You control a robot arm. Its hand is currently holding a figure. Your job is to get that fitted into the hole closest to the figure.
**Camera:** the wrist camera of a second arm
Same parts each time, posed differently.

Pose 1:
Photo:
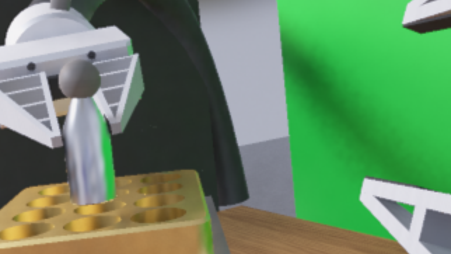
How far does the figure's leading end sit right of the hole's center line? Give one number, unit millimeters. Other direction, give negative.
1.9
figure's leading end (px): [93, 200]
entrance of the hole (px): [92, 222]
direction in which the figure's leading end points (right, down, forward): [0.10, 0.99, 0.08]

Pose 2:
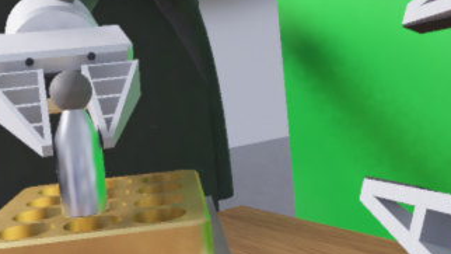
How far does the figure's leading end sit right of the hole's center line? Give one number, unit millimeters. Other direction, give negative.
-2.1
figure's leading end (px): [85, 211]
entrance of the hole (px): [92, 222]
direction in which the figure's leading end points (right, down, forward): [0.10, 0.99, 0.09]

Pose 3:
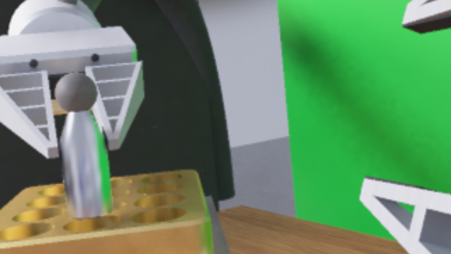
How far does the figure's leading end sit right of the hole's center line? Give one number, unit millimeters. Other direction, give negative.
0.0
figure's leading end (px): [91, 213]
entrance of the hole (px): [92, 222]
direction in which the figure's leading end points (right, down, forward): [0.10, 0.99, 0.09]

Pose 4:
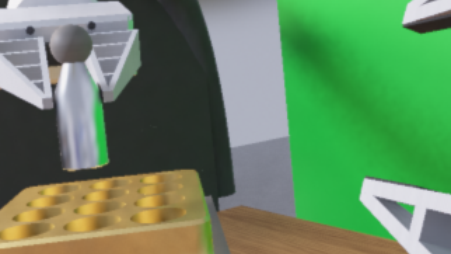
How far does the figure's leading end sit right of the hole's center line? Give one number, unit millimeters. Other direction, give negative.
0.2
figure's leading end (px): [85, 165]
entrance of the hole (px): [92, 222]
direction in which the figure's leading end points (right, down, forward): [0.10, 0.99, 0.09]

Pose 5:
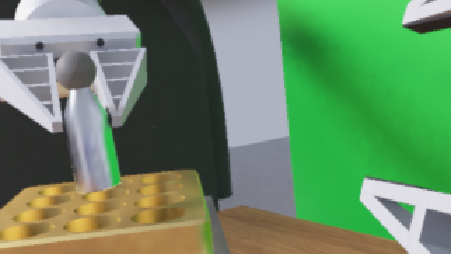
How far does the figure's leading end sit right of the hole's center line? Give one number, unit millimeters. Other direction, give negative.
5.1
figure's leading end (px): [99, 187]
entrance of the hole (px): [92, 222]
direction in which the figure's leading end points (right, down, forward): [0.17, 0.98, 0.11]

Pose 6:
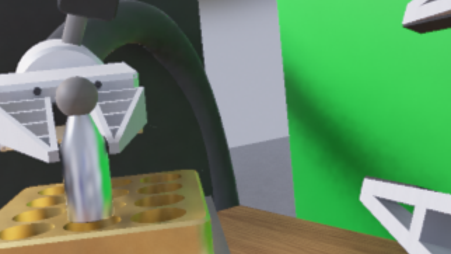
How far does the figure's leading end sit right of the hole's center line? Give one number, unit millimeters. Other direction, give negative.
0.1
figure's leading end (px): [91, 217]
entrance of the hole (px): [92, 222]
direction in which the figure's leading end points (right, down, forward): [0.10, 0.99, 0.09]

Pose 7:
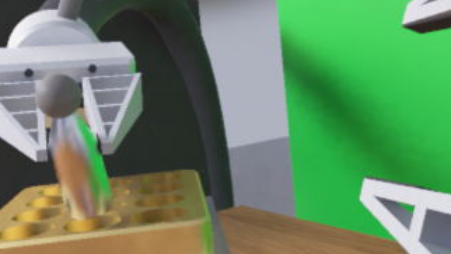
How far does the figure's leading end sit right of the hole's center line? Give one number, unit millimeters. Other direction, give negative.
0.3
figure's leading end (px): [90, 206]
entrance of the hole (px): [92, 222]
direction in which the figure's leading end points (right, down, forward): [0.15, 0.89, 0.43]

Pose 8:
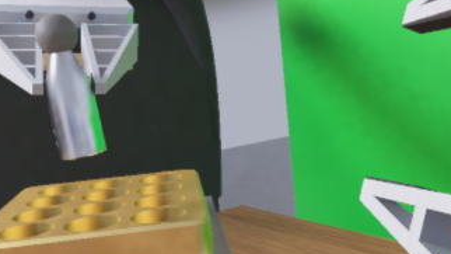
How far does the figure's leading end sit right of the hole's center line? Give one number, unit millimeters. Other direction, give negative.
-0.1
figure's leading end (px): [83, 154]
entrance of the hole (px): [92, 222]
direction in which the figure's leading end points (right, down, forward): [0.20, 0.97, 0.11]
